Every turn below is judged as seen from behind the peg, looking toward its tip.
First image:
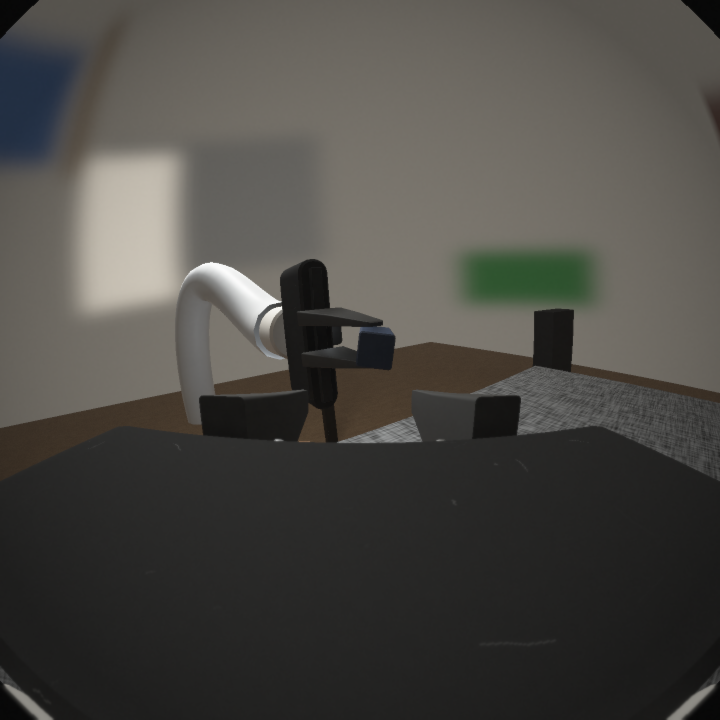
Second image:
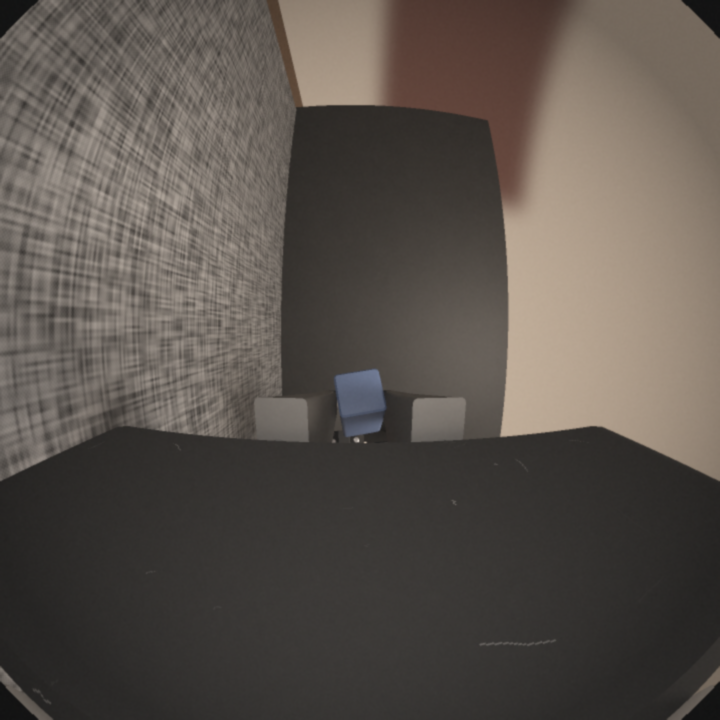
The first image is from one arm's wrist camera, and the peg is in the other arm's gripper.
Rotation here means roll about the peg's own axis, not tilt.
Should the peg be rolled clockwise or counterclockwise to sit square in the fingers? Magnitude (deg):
11° clockwise
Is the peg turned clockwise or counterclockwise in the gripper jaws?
counterclockwise
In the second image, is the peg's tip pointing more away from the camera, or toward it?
away
